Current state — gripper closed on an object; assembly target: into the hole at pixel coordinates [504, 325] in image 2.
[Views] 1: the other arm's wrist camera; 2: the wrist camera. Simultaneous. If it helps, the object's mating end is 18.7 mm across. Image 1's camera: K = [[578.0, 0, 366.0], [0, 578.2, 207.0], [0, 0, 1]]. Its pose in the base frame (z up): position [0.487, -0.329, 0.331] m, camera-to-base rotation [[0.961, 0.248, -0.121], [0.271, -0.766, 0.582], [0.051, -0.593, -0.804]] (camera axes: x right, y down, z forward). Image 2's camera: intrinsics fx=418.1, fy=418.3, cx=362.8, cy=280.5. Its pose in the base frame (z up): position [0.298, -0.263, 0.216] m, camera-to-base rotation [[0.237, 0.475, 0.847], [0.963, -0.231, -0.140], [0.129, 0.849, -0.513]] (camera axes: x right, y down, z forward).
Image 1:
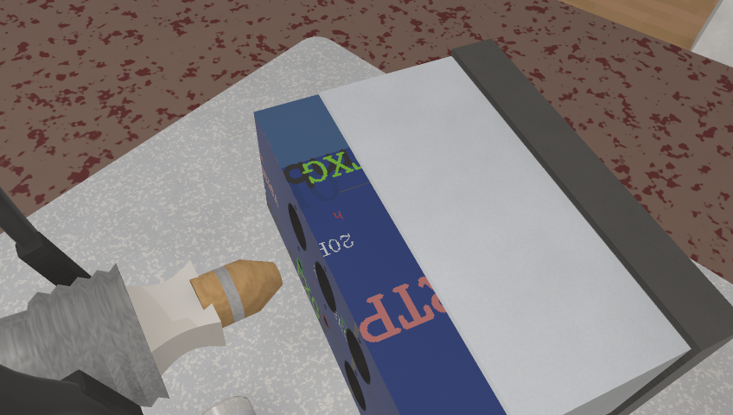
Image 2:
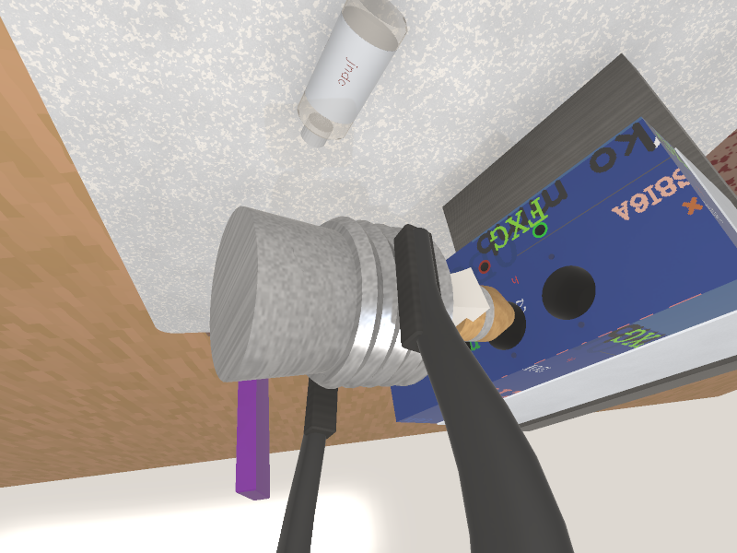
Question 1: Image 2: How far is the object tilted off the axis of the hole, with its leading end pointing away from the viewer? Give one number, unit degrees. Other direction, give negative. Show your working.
Leading end at (504, 315)
50 mm back along its center line: (386, 305)
If it were straight, that would be at (394, 286)
The difference has a component of 3.8 px away from the viewer
At about 2.15 px/mm, that's 3.8 / 2.15 = 1.8 mm
Its tail end leans asin(1.8 / 50) = 2° that way, so its leading end points toward the viewer
=> -2
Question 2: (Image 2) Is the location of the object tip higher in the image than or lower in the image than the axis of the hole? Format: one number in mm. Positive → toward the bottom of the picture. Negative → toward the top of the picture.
-3.6
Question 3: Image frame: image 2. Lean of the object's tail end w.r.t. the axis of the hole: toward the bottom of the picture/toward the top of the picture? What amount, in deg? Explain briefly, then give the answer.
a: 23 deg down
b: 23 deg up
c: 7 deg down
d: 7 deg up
Leading end at (504, 315)
50 mm back along its center line: (386, 305)
If it were straight, that would be at (394, 286)
The difference has a component of 20.9 px toward the bottom of the picture
At about 3.52 px/mm, that's 20.9 / 3.52 = 5.9 mm
Its tail end leans asin(5.9 / 50) = 7° that way, so its leading end points toward the top of the picture
=> c
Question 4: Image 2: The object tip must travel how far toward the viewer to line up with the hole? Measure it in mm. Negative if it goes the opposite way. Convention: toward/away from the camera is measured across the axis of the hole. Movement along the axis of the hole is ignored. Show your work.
Image 2: leading end at (504, 315), hole at (504, 325)
Image 1: leading end at (277, 273), hole at (325, 287)
Let g be the gap along the axis, d the offset away from image 2's camera, and s the offset downward in image 2
s ≈ -3.6 mm
In image 2 it looks 0.7 mm out along the axis: 0.6 g + 0.8 d + 0.01 s = 0.7
In image 1 it looks 13.9 mm out along the axis: 0.98 g + 0.03 d - 0.17 s = 13.9
Solving: g = 13.8 mm, d = -9.5 mm
=> -9.5
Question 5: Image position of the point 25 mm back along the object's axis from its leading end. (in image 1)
(206, 303)
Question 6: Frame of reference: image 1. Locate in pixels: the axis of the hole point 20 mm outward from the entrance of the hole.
(269, 307)
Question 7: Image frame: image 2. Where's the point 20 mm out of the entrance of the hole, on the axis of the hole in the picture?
(469, 316)
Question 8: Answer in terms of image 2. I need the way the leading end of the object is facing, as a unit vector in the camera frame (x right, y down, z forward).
[0.85, 0.10, 0.52]
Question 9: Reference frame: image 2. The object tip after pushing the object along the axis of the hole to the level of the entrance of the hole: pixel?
(527, 321)
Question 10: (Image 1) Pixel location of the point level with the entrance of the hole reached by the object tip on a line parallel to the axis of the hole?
(314, 260)
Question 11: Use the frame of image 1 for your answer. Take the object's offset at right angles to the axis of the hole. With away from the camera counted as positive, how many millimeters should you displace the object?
-2.0 mm
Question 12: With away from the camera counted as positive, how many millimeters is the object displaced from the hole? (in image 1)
2.0 mm
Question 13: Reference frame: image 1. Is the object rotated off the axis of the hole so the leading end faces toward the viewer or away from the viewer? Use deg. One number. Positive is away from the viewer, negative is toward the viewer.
6
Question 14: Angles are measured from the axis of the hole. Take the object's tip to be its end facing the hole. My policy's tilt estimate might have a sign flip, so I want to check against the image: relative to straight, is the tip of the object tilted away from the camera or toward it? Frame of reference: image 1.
The tip is tilted away from the camera.
